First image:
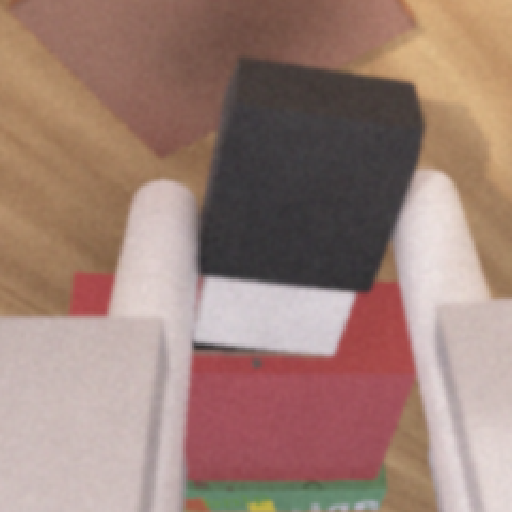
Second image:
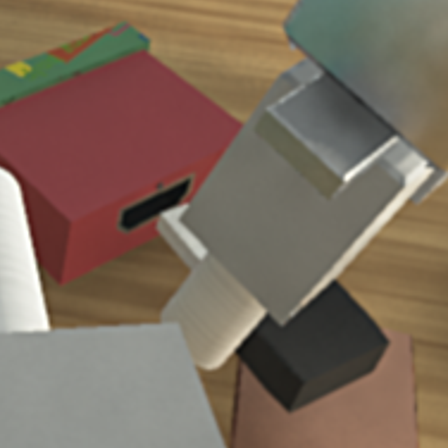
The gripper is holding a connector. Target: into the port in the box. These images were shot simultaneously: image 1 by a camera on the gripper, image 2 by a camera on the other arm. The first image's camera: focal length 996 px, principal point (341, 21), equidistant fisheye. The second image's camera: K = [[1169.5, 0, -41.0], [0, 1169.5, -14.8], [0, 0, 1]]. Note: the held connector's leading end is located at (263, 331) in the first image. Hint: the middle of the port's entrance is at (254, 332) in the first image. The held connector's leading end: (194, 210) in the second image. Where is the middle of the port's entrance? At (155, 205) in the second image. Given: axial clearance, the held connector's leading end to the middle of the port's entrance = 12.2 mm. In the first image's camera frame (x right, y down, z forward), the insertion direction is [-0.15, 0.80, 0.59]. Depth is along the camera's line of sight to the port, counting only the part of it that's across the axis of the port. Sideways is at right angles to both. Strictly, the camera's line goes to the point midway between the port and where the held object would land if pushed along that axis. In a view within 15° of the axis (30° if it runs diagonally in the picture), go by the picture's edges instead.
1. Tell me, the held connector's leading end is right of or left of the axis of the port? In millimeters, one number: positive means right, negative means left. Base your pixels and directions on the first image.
+1.5

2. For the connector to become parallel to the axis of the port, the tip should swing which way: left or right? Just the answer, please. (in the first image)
Right

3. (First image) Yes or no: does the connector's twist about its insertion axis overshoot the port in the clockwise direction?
Yes

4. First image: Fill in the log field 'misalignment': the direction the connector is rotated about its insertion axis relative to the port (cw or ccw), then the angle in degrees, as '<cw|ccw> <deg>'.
cw 2

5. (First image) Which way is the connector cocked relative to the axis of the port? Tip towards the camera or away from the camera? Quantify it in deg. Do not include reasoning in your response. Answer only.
6° towards

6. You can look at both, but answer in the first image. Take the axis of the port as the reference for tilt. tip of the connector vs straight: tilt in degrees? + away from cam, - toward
-6°

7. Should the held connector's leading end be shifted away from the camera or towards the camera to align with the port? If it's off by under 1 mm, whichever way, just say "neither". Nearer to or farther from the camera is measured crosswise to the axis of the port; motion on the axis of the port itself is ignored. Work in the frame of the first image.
Away

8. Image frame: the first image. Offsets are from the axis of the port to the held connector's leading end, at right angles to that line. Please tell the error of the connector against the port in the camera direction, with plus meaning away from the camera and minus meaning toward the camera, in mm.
-8.2 mm
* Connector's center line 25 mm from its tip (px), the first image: (292, 228)
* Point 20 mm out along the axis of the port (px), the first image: (264, 265)
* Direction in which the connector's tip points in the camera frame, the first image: [-0.23, 0.84, 0.49]
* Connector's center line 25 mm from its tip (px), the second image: (260, 286)
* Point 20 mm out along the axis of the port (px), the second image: (210, 255)
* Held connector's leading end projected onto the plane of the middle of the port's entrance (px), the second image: (160, 181)
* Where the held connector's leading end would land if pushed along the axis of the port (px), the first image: (257, 369)
